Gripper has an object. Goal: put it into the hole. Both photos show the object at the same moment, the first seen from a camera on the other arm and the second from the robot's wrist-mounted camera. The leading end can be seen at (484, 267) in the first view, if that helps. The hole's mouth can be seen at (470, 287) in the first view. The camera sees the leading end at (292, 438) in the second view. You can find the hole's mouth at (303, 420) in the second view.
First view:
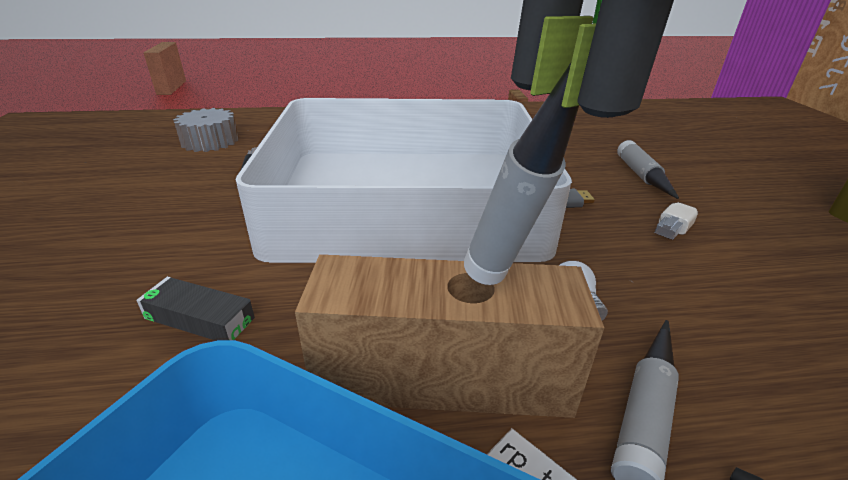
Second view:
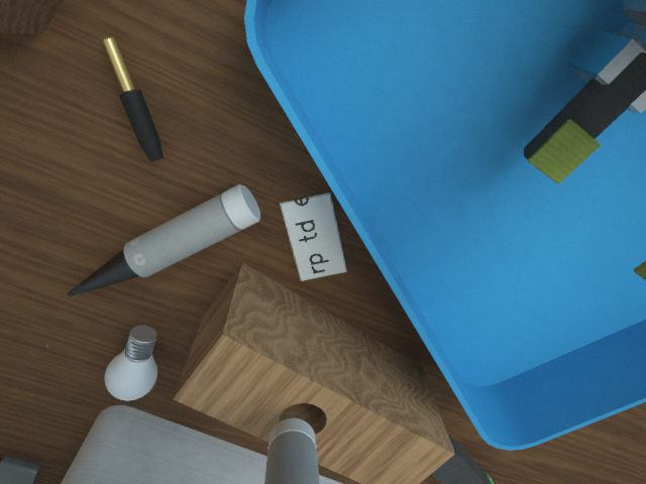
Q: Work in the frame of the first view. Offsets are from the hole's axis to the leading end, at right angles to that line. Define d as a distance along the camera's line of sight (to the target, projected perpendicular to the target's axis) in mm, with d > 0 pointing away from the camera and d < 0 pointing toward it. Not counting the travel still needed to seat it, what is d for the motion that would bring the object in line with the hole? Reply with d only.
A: -0.8
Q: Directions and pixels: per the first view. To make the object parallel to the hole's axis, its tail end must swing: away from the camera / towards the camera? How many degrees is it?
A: away, 16 deg
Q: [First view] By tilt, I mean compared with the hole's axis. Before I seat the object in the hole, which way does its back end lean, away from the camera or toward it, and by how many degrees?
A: Toward the camera, by 16 degrees.
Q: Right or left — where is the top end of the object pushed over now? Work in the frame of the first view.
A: It is pushed over to the right.
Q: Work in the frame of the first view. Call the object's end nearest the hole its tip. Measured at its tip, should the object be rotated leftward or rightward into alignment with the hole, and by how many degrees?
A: Rightward, 11°
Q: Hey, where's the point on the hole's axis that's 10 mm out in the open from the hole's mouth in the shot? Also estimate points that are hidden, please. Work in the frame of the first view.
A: (472, 266)
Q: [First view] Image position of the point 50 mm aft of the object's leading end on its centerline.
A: (531, 168)
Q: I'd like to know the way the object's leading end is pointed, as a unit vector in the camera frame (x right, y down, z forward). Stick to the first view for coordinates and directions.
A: [-0.17, 0.62, 0.77]
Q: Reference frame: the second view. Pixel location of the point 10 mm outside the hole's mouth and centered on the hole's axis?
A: (303, 443)
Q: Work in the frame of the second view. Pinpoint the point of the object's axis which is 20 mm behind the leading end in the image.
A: (292, 475)
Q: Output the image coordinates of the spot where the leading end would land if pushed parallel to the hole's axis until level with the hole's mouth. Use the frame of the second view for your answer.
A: (292, 416)
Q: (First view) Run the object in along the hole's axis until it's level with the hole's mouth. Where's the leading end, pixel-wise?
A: (482, 287)
